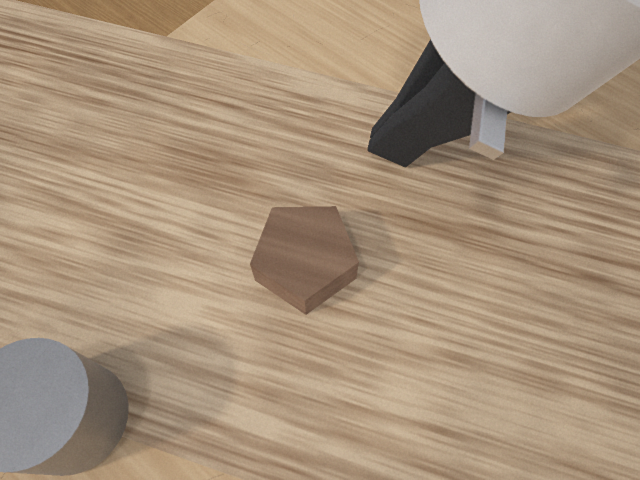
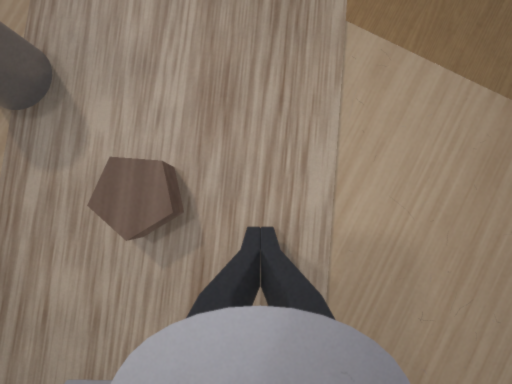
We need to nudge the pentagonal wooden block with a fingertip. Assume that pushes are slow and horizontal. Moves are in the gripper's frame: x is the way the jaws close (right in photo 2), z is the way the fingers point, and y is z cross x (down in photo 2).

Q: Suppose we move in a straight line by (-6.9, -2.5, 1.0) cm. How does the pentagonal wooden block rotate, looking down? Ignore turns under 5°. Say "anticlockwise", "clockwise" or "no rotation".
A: no rotation
